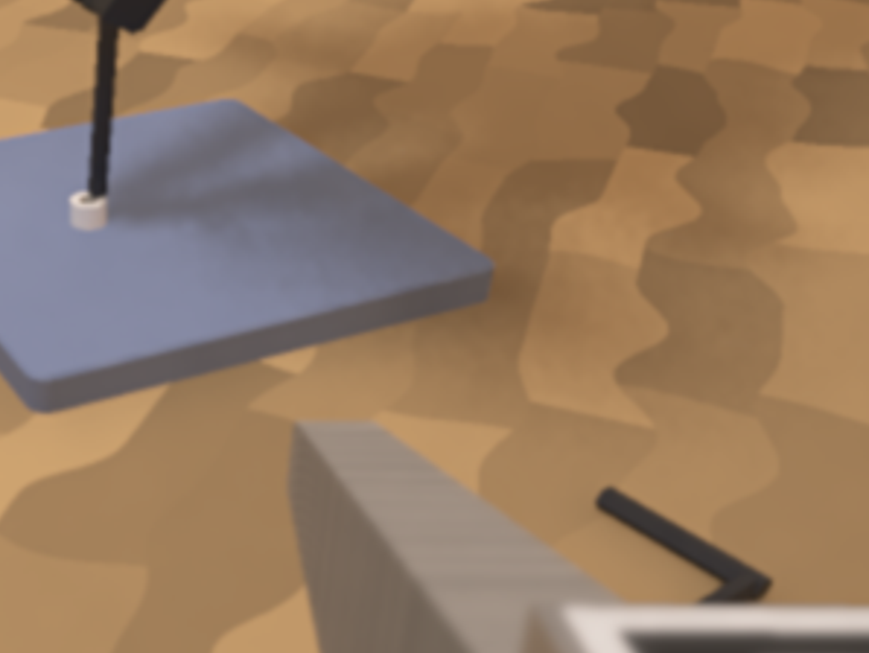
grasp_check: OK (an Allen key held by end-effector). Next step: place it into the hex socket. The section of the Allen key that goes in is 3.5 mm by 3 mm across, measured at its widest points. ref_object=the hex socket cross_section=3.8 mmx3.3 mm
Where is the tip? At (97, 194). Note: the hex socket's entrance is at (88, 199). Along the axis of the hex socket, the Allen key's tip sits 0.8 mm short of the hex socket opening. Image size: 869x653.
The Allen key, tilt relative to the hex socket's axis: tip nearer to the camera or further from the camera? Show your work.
Tip at (97, 194)
20 mm back along its center line: (104, 89)
If it were straight, that would be at (97, 82)
The difference has a component of 5.6 px nearer to the camera
At about 2.09 px/mm, that's 5.6 / 2.09 = 2.7 mm
Its tail end leans asin(2.7 / 20) = 8° that way, so its tip points further from the camera
=> Further
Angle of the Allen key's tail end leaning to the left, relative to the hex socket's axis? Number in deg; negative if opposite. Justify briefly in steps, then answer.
Tip at (97, 194)
20 mm back along its center line: (104, 89)
If it were straight, that would be at (97, 82)
The difference has a component of 6.9 px to the right
At about 6.0 px/mm, that's 6.9 / 6.0 = 1.2 mm
Its tail end leans asin(1.2 / 20) = 3° that way, so its tip points to the left
=> -3
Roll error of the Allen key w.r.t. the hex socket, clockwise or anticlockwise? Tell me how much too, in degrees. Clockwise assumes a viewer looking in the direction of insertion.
Unclear from this view: somewhere between 21° clockwise and 47° anticlockwise. I'd look again from closer, or from another side.
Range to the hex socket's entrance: 23.6 cm
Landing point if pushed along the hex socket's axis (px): (97, 198)
